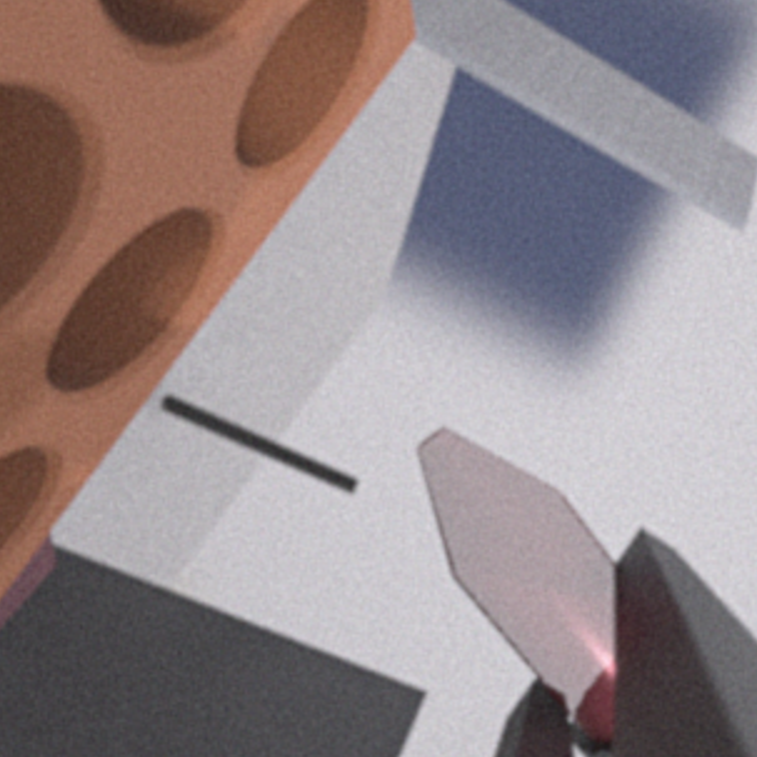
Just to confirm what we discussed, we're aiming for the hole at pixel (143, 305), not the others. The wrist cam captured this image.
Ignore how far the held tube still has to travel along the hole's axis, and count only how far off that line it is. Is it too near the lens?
No

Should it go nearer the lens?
Yes

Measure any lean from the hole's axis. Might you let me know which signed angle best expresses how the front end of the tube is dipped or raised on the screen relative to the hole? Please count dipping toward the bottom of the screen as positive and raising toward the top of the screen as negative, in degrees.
-19°

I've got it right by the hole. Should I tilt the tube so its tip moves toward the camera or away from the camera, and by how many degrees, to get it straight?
Tip away from the camera, 10°

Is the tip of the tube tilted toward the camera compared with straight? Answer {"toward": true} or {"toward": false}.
{"toward": true}
